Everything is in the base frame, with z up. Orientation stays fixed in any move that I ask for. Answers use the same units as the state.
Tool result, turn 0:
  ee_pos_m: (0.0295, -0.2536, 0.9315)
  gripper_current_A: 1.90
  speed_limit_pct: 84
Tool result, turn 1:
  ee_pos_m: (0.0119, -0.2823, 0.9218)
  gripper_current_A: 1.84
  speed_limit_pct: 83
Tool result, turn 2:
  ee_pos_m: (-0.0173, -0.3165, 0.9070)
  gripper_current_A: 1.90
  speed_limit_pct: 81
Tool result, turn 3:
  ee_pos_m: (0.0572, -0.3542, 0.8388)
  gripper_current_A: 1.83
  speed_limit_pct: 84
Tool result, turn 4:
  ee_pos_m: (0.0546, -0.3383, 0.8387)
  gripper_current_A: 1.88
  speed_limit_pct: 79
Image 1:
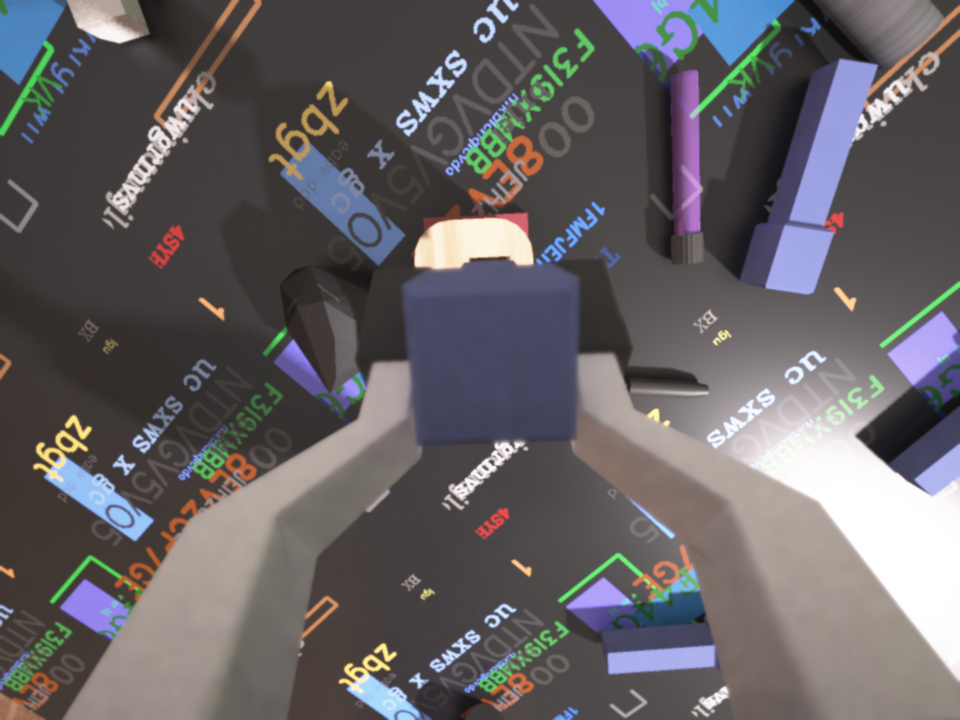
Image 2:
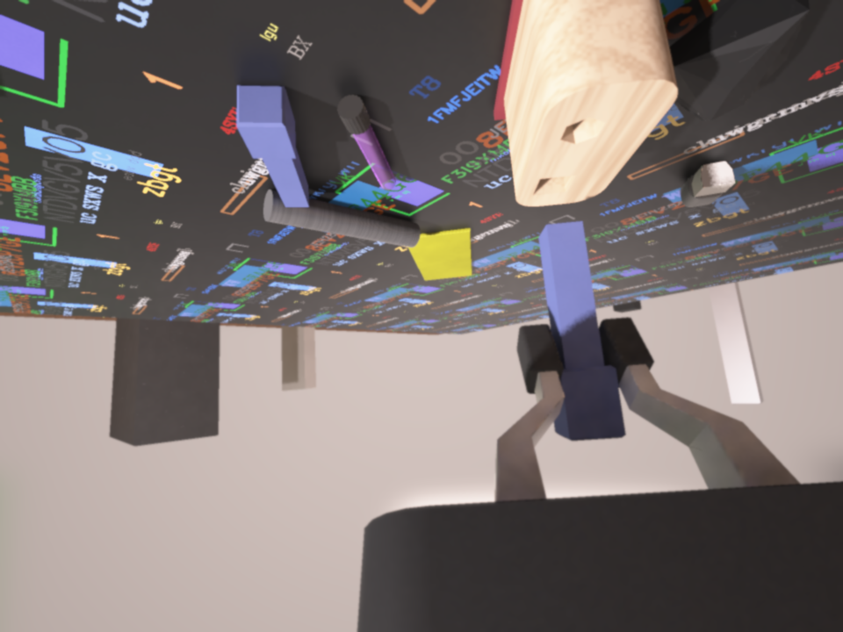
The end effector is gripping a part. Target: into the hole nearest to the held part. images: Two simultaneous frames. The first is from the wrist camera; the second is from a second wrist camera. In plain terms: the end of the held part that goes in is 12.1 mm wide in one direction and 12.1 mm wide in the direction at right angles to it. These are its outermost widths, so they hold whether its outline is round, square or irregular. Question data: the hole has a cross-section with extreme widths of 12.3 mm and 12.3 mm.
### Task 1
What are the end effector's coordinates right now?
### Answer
(0.0546, -0.3383, 0.8387)
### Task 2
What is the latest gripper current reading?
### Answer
1.88 A
